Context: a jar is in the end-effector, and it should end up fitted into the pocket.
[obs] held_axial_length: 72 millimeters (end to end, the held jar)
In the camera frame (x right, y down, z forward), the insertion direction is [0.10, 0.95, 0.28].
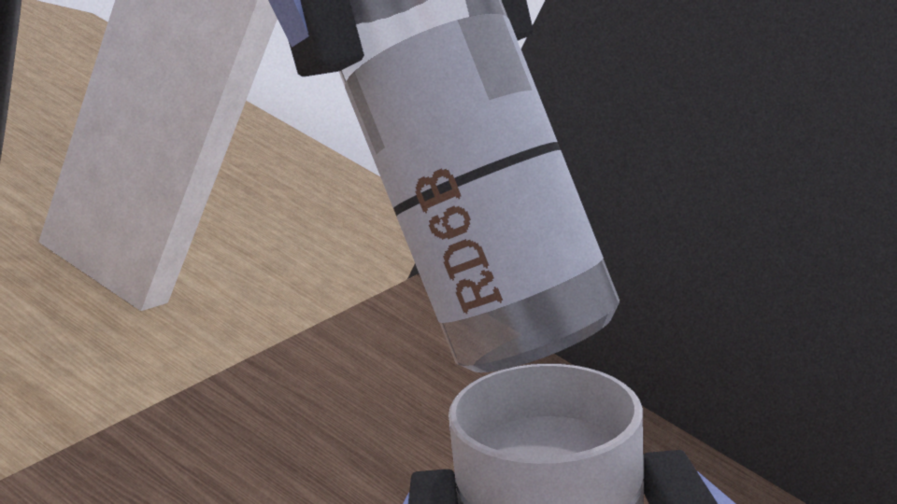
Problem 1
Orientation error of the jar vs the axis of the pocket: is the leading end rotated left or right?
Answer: right
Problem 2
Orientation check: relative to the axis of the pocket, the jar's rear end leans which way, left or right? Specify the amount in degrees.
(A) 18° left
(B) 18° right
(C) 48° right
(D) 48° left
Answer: A
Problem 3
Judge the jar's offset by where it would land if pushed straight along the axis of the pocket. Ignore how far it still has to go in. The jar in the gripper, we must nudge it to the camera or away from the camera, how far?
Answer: Away from the camera, 2 mm.
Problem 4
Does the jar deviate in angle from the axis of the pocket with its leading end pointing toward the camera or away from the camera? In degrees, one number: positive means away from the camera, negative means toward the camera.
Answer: -13
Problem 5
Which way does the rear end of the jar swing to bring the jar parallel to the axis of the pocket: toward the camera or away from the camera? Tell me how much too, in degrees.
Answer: toward, 13°
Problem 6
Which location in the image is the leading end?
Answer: (540, 341)
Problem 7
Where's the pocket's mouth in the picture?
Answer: (543, 405)
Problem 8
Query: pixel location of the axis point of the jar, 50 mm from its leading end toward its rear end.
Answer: (421, 42)
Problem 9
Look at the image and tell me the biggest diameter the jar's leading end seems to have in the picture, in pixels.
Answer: 149 px
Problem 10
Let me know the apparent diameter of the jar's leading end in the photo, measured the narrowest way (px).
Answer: 29 px
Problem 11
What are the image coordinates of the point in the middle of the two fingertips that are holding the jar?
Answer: (427, 53)
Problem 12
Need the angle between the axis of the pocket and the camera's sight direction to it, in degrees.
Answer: 60°
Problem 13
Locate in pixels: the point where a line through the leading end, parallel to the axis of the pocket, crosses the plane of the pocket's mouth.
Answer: (544, 411)
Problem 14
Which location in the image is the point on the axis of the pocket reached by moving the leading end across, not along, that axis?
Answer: (539, 336)
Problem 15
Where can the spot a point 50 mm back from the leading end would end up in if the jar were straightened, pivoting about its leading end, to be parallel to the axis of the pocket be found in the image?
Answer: (519, 4)
